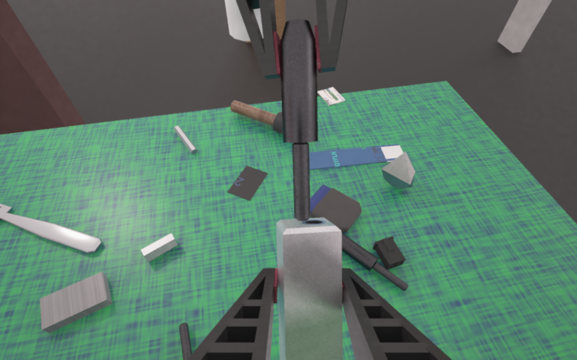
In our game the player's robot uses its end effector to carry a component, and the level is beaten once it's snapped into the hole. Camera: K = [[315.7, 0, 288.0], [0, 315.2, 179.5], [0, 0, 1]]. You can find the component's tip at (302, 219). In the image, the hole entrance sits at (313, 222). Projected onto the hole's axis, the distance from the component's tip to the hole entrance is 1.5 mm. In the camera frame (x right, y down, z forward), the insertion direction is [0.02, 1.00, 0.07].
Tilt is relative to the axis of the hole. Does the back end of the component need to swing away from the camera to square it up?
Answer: Yes
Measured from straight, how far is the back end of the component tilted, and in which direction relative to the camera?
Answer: 6°, toward the camera
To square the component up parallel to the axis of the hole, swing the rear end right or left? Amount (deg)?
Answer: 0°
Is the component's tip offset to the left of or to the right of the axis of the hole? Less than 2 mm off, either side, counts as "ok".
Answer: Left
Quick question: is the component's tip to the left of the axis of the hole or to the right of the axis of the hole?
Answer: Left
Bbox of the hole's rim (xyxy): [304, 220, 322, 224]
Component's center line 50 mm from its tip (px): (299, 85)
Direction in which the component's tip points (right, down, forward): [0.03, 0.98, 0.17]
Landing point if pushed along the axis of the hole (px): (302, 223)
